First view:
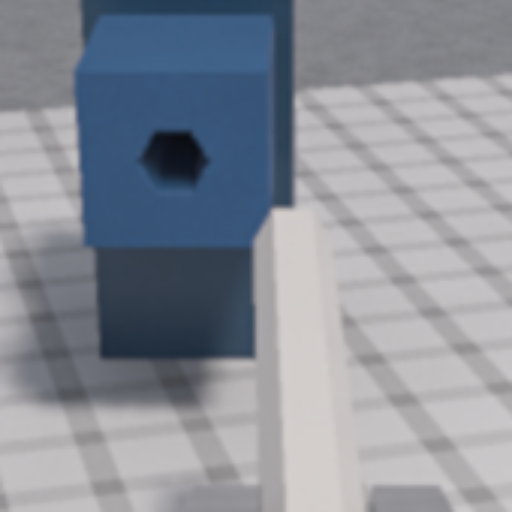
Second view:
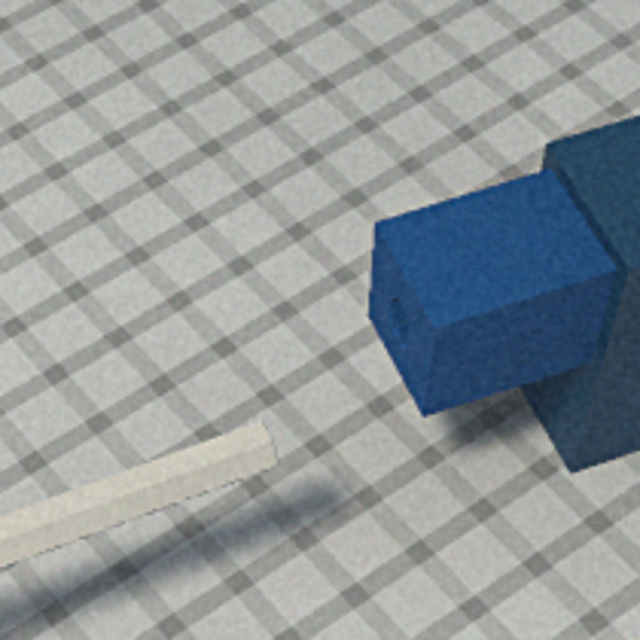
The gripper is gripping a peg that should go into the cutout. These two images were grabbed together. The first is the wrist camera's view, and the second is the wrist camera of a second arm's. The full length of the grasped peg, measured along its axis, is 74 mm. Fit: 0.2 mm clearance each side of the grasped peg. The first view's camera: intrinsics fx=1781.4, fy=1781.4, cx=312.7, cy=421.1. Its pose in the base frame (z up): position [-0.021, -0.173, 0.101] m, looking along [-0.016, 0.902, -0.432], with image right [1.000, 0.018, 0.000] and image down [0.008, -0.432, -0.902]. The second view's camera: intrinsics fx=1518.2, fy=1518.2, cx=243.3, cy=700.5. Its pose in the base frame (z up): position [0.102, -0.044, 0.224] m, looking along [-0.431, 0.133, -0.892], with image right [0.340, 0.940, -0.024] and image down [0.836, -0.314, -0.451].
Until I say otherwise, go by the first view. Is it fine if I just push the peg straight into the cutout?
No. Swing the peg's tail end 2.1° left, pivoting on its leading end. Move the peg 0.0141 m left and 0.0023 m away from the camera. Then slide it straight in.
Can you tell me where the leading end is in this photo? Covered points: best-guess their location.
(292, 239)
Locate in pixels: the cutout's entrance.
(173, 161)
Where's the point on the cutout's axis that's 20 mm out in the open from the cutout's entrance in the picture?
(160, 217)
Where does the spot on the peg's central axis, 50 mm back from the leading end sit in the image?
(308, 462)
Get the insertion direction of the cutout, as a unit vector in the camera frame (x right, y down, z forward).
[0.00, -0.43, 0.90]
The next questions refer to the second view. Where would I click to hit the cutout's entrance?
(399, 321)
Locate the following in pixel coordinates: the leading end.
(269, 444)
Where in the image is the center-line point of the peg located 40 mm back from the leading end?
(17, 537)
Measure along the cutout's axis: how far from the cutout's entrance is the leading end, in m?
0.0274 m
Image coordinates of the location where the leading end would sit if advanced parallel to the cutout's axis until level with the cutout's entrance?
(436, 389)
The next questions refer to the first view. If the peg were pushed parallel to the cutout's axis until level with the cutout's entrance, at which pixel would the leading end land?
(294, 160)
